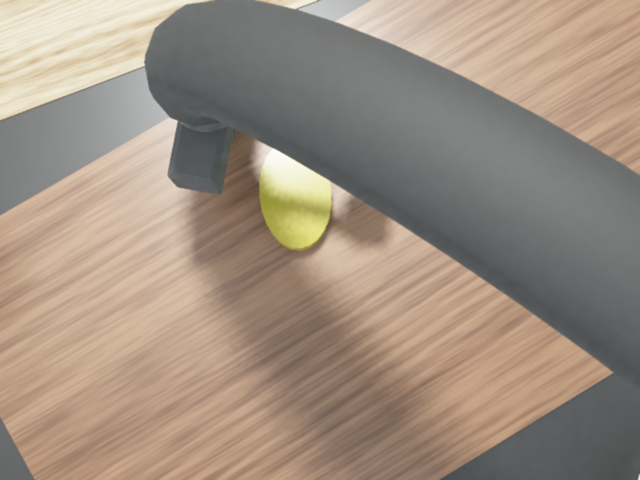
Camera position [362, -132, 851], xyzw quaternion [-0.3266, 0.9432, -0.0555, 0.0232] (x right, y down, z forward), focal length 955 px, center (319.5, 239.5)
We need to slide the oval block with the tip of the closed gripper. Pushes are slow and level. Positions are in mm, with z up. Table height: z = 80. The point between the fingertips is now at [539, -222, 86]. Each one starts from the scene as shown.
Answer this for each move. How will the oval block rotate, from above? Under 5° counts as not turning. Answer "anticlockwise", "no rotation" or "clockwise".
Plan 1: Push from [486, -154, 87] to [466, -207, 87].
no rotation
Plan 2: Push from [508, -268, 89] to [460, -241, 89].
clockwise
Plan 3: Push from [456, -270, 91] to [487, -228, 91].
anticlockwise
